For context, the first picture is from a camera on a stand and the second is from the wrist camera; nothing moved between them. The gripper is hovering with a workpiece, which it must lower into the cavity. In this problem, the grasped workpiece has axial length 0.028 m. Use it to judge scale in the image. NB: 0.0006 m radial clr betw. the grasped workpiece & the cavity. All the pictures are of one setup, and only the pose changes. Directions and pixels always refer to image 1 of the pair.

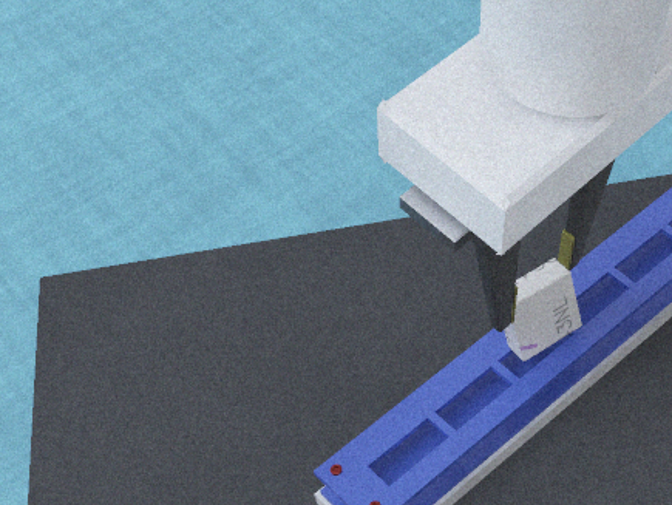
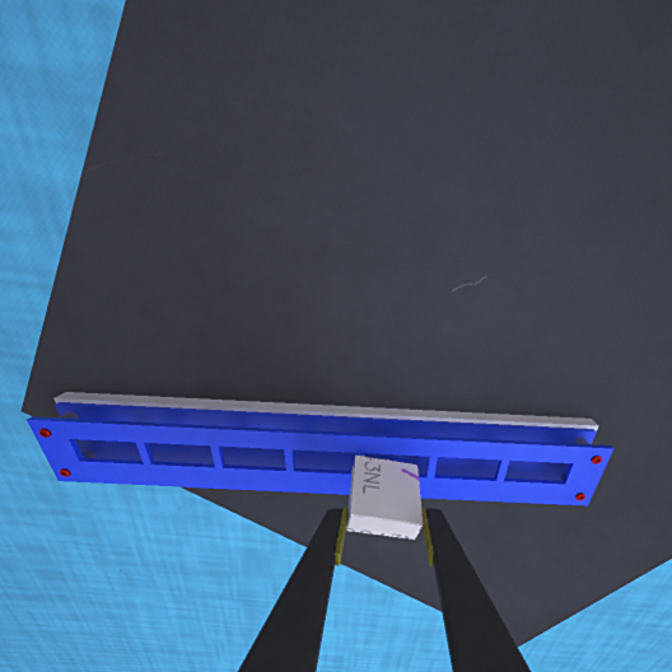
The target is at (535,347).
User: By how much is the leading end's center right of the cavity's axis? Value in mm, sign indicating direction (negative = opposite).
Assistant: 4
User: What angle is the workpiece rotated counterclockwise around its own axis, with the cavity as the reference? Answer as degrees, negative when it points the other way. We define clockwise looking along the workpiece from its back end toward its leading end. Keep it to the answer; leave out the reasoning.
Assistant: -10
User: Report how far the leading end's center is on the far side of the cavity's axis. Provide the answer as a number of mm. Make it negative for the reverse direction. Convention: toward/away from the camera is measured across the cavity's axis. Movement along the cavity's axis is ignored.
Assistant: 3
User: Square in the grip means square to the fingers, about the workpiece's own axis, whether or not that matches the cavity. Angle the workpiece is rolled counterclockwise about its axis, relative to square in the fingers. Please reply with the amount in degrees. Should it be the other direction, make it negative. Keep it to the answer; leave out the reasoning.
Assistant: -13
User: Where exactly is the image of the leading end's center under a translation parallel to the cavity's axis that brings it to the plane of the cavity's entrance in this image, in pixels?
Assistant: (545,339)

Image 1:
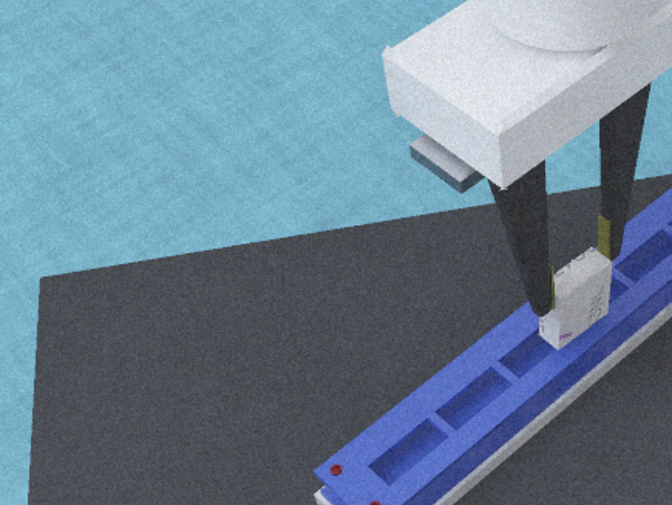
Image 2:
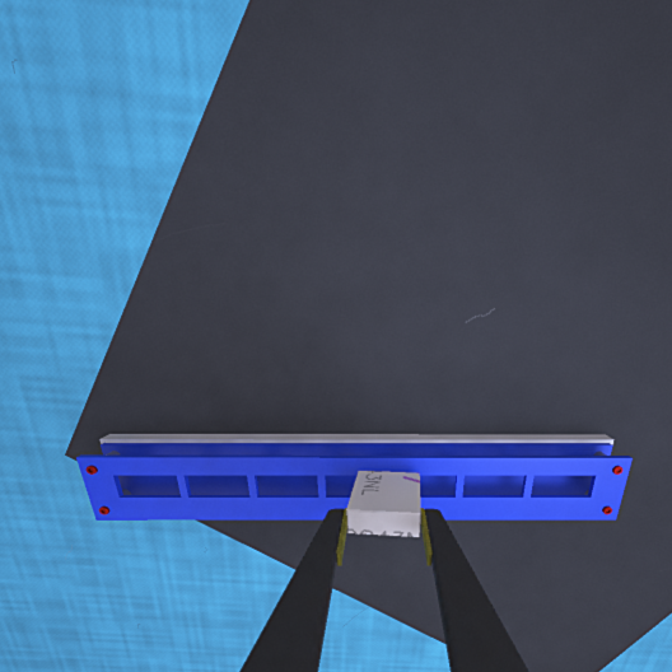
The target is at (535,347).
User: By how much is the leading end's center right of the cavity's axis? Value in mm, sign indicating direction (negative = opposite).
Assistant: 14
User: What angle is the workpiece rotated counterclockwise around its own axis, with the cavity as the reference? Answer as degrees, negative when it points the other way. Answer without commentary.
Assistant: 0
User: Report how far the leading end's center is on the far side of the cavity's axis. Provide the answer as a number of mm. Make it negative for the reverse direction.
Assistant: 8
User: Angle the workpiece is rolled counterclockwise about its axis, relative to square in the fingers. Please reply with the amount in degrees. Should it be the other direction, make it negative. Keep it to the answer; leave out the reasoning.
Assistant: 0
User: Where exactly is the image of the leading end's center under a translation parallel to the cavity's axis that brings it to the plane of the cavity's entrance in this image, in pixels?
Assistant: (573,327)

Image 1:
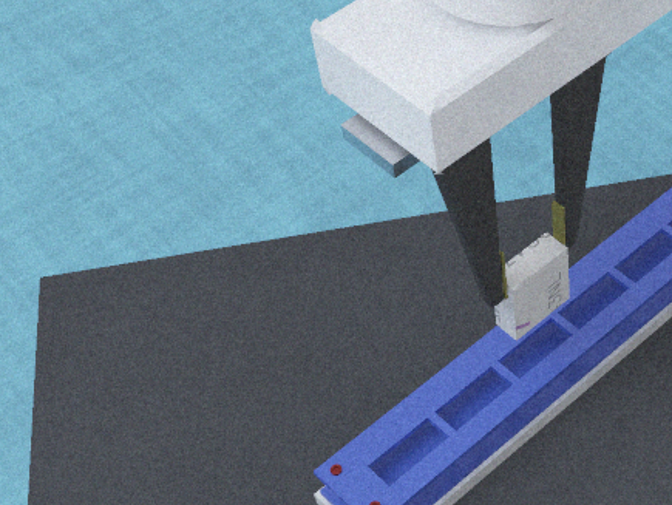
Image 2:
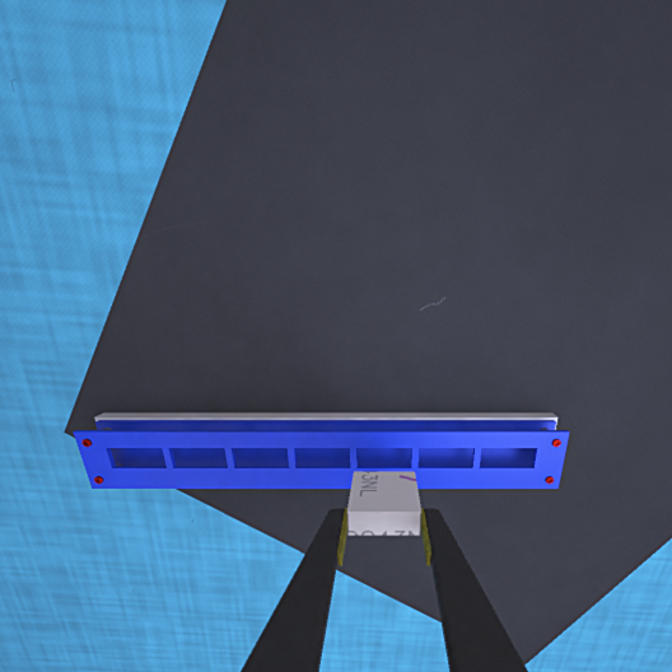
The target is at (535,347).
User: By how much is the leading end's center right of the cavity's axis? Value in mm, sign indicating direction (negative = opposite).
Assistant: 0
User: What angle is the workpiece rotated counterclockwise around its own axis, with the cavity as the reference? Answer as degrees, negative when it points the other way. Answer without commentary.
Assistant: 0
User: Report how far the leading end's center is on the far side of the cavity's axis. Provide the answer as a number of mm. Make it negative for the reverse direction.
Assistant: 0
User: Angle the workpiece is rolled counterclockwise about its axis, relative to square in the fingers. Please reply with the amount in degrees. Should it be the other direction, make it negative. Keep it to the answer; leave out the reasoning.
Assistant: 0
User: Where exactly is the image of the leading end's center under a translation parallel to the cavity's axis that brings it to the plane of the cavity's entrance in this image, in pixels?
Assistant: (535,347)

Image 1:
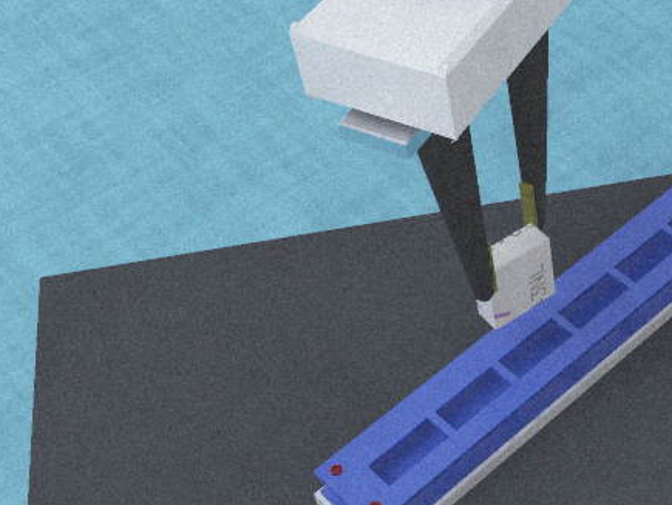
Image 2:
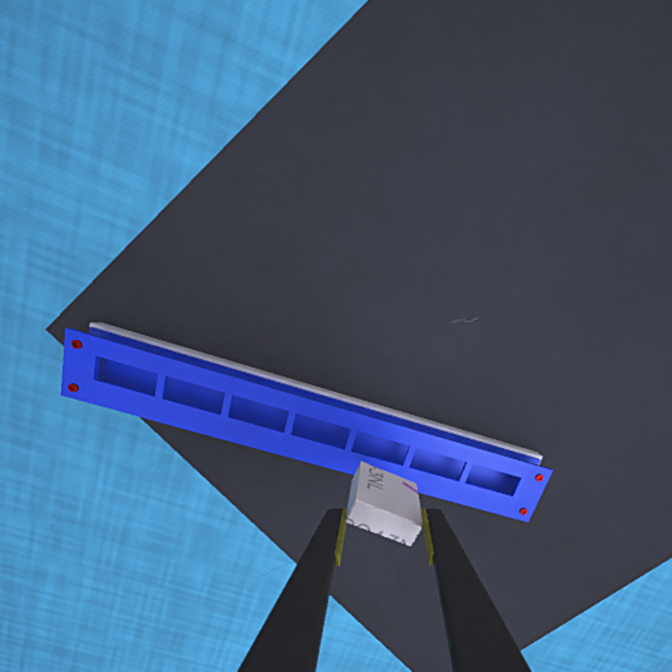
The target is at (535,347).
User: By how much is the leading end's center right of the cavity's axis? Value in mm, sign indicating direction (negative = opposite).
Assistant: -5
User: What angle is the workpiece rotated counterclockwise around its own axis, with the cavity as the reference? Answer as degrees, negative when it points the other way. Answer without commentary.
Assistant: -7
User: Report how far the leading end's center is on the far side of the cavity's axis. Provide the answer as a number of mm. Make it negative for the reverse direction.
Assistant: 2
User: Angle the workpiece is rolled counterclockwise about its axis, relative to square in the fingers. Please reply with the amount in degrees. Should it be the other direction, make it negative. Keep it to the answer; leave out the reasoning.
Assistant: -24
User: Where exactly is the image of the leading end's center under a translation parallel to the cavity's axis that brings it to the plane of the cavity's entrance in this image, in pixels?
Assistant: (520,344)
